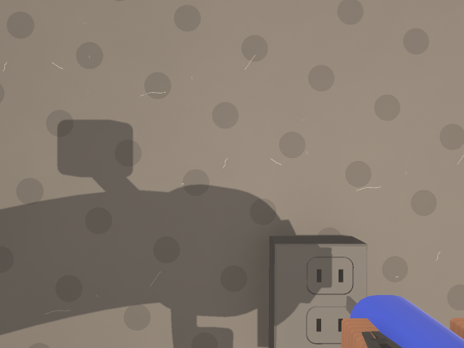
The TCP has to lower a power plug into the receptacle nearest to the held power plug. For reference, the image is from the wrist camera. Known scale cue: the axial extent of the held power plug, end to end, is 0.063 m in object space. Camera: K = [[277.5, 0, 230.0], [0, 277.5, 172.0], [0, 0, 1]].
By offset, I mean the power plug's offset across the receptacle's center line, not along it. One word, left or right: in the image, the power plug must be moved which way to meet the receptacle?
left
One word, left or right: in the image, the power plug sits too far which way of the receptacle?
right
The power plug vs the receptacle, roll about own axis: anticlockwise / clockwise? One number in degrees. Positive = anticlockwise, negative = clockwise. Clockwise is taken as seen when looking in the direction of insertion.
0
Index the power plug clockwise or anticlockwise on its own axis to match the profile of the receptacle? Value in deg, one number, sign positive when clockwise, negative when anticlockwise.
0
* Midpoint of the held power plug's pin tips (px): (361,302)
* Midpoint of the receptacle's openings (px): (330,275)
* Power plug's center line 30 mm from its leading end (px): (402,342)
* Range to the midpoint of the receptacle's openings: 18.1 cm
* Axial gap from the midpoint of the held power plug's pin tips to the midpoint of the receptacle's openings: 32.7 mm
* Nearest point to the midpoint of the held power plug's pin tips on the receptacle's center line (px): (356,302)
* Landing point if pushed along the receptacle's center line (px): (333,275)
